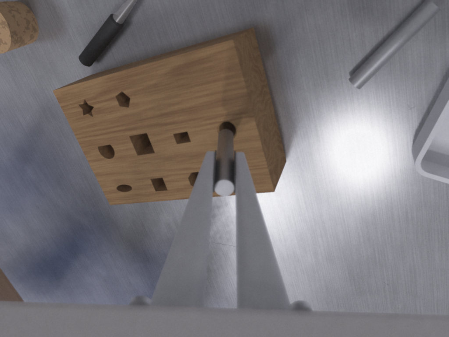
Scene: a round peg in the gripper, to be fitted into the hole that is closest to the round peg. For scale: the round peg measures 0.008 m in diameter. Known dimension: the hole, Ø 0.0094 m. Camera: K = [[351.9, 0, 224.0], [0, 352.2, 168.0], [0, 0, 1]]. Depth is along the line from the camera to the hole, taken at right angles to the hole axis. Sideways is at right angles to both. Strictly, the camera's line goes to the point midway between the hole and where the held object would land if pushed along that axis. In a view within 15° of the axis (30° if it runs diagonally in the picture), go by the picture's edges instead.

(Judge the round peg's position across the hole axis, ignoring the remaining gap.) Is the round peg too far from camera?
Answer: Yes
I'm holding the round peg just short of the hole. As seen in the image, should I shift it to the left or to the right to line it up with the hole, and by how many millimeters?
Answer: To the left, 1.4 mm
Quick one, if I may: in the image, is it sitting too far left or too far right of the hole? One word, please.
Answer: right
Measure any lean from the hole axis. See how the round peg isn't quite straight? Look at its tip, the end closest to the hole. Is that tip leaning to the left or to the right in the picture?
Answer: Left
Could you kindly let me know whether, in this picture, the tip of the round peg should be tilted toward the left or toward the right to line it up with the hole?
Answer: The tip should be tilted toward the right.
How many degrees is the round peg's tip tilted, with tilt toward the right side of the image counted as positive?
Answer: -15°
